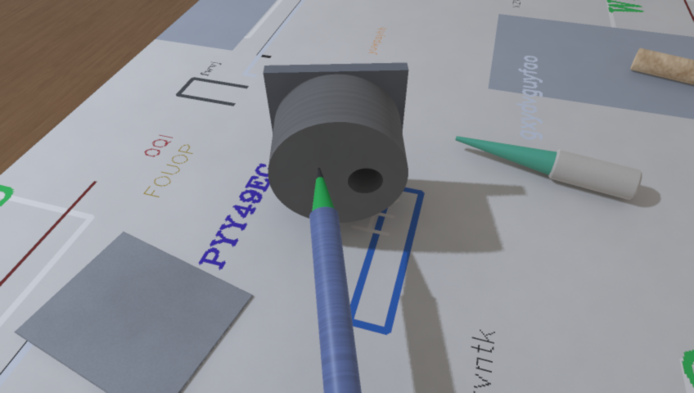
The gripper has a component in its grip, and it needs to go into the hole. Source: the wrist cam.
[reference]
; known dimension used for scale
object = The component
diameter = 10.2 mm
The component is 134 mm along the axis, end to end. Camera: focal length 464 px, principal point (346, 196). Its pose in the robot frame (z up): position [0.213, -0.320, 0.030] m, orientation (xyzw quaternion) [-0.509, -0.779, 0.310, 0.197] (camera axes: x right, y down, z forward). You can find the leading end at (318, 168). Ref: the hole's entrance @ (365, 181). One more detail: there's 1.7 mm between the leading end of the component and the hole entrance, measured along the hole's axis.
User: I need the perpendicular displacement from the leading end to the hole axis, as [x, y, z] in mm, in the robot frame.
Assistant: [-7.7, 16.3, -8.9]
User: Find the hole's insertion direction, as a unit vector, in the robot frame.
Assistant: [-0.90, -0.43, 0.00]
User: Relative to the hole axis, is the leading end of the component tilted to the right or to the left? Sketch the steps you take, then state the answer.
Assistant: Leading end at (318, 168)
50 mm back along its center line: (331, 285)
If it were straight, that would be at (316, 280)
The difference has a component of 14.6 px to the right
At about 3.21 px/mm, that's 14.6 / 3.21 = 4.5 mm
Its back end leans asin(4.5 / 50) = 5° that way, so its leading end points to the left
Answer: left
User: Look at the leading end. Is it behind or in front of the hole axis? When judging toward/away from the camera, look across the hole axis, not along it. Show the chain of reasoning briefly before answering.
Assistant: Leading end at (318, 168), hole at (365, 181)
Gap along the axis ≈ 1.7 mm
Pushed straight in, it lands at (319, 165)
Its miss has a component of 16.5 px toward the viewer
Scale that way ≈ 1.84 px/mm
Offset = 16.5 / 1.84 = 9.0 mm
Answer: in front
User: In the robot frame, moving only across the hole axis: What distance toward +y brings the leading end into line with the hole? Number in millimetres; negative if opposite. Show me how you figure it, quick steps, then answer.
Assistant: Move to the right ≈ 18.0 mm, along [-0.43, 0.90, 0.00]
Move away from the viewer ≈ 9.0 mm, along [0.00, 0.00, -1.00]
y: 18.0 × 0.9 + 9.0 × 0.0 = 16.2 mm
Answer: 16.2
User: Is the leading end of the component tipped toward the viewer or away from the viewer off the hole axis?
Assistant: toward
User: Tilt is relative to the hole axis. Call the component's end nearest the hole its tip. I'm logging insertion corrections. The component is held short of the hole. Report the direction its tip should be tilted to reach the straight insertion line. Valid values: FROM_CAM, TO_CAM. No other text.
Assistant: FROM_CAM
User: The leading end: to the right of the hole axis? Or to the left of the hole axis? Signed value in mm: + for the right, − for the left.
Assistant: -18.0
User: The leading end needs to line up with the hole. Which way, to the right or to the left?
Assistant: right
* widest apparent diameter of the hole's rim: 35 px
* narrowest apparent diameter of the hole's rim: 25 px
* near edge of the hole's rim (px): (365, 168)
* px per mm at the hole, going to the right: 2.5
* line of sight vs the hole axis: 45 degrees
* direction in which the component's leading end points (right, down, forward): [-0.12, -0.77, 0.62]
